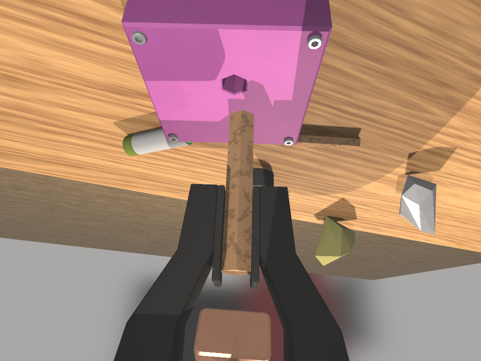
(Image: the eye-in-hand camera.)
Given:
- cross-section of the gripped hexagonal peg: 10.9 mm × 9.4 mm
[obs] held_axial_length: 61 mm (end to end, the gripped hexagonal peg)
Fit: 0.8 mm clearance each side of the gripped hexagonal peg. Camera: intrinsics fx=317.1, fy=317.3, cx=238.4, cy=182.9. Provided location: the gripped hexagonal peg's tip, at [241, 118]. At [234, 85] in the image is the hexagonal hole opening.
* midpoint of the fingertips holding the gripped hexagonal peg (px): [239, 193]
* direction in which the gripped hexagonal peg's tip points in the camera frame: [0.04, -0.91, 0.42]
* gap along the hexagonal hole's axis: 25.2 mm
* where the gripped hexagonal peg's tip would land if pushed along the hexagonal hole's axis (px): [243, 70]

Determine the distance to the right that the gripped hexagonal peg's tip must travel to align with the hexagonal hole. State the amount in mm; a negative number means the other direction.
-4.0

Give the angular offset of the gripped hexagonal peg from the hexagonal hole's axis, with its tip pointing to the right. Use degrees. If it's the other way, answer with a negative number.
0

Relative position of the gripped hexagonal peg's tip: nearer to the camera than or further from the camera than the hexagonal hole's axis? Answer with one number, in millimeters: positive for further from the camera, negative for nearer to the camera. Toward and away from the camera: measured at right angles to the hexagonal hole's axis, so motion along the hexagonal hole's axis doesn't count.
-9.3

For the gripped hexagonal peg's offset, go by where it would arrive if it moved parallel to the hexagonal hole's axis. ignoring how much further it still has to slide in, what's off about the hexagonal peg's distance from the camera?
it's too close
